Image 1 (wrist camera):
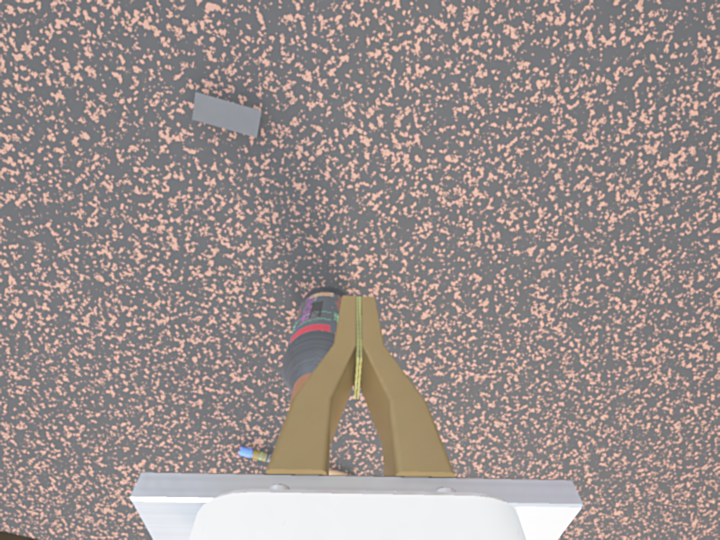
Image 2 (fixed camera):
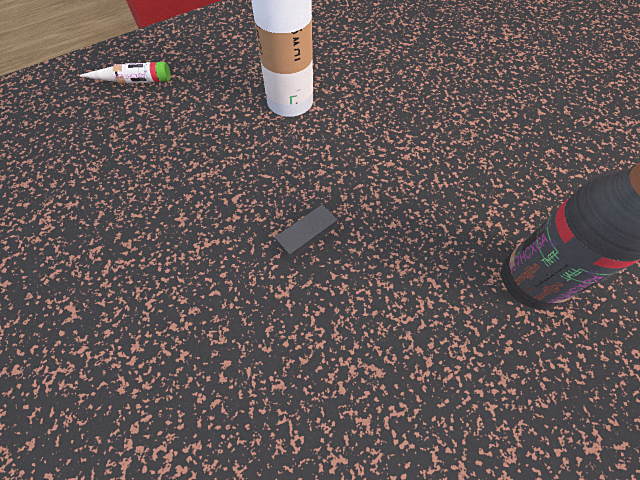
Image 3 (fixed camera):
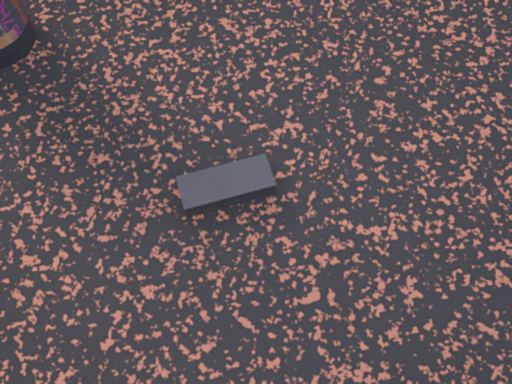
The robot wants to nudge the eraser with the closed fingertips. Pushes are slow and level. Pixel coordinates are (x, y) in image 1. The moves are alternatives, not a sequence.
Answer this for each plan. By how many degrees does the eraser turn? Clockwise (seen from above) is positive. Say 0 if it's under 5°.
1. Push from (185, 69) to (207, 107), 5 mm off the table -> -36
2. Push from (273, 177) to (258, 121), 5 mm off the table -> -27
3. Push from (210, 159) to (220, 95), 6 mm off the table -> 57
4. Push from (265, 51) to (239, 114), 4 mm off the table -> 32
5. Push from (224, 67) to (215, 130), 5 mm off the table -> -51
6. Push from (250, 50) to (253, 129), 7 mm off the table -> 45
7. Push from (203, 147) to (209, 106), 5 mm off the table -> 40
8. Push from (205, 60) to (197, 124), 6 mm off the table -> -54
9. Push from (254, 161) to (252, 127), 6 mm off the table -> -27
